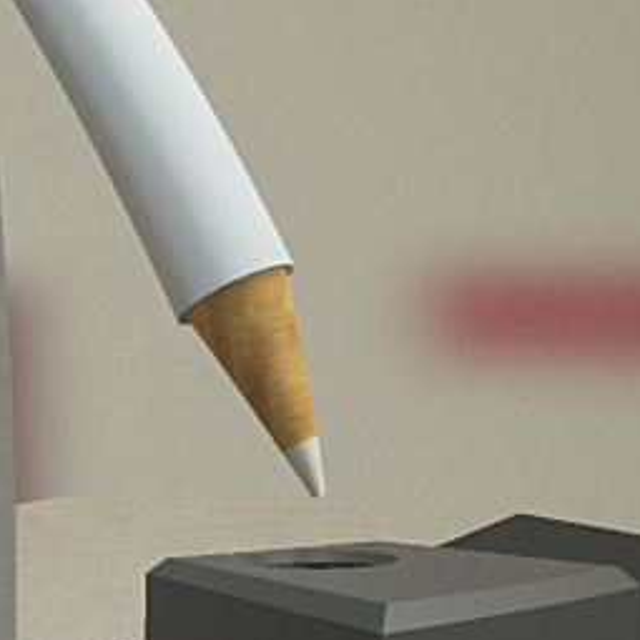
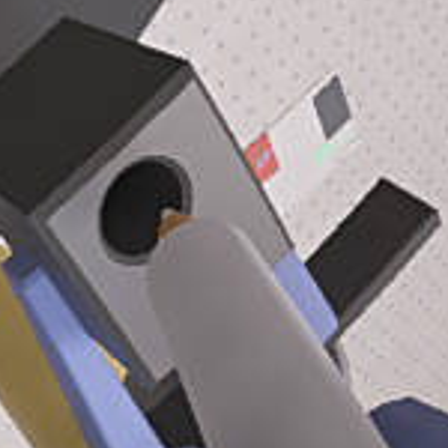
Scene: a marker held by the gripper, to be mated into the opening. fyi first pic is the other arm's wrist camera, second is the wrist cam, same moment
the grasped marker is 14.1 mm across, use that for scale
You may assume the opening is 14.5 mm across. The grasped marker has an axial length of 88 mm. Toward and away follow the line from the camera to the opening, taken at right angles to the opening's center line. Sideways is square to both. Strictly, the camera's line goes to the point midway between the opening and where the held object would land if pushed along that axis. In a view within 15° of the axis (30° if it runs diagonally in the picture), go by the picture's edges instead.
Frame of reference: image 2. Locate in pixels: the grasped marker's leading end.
(167, 214)
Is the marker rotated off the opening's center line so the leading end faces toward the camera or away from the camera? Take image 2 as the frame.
Away
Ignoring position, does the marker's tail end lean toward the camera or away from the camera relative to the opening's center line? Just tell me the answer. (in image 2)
Toward
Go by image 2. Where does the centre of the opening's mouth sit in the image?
(146, 211)
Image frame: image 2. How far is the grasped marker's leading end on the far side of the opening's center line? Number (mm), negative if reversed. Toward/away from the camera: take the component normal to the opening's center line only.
-1.0
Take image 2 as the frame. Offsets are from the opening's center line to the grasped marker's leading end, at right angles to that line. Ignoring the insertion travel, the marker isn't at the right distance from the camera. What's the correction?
Move it farther from the camera.
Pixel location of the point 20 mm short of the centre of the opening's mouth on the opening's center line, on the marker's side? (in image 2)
(221, 259)
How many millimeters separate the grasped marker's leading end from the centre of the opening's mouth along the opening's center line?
6.2 mm
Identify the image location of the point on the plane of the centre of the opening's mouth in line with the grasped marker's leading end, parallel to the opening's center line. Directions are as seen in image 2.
(145, 200)
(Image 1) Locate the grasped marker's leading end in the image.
(318, 496)
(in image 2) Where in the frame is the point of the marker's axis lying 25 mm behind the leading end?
(205, 281)
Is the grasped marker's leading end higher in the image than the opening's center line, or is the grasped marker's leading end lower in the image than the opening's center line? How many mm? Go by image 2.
Higher, 1.2 mm
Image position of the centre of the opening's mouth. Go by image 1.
(320, 558)
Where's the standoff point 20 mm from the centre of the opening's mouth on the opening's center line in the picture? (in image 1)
(315, 356)
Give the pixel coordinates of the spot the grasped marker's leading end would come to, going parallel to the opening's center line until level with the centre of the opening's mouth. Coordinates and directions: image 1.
(318, 557)
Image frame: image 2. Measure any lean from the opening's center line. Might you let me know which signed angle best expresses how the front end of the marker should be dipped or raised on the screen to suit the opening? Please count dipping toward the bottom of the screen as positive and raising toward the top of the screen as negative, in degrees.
+10.0°
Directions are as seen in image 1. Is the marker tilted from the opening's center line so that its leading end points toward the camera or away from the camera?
Toward
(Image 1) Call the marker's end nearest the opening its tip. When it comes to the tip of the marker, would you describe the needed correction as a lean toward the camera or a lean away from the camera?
Away
